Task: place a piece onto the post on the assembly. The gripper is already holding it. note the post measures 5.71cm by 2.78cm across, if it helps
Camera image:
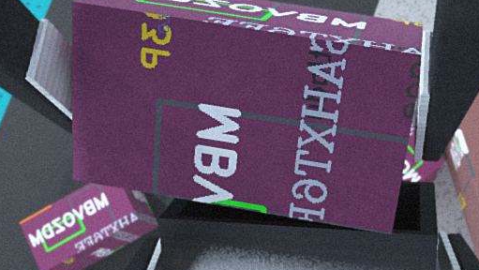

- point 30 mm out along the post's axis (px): [305, 65]
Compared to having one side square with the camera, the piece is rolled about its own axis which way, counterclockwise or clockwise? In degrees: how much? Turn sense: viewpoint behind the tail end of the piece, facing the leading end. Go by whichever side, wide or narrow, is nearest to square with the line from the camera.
clockwise, 11°
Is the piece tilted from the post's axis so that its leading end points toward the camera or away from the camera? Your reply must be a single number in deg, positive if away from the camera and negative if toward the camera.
1
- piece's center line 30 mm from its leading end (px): [262, 37]
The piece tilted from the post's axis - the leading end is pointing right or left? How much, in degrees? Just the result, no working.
left, 7°
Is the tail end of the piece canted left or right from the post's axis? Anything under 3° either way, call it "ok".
right
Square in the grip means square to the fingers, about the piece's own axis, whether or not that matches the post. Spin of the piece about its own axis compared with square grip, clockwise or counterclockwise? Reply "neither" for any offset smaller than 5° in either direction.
neither
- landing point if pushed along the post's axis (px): [249, 201]
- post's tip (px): [305, 199]
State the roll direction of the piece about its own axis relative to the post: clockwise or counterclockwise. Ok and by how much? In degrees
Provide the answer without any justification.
0°
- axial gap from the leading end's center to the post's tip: 0.6 cm
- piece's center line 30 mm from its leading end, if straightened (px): [244, 36]
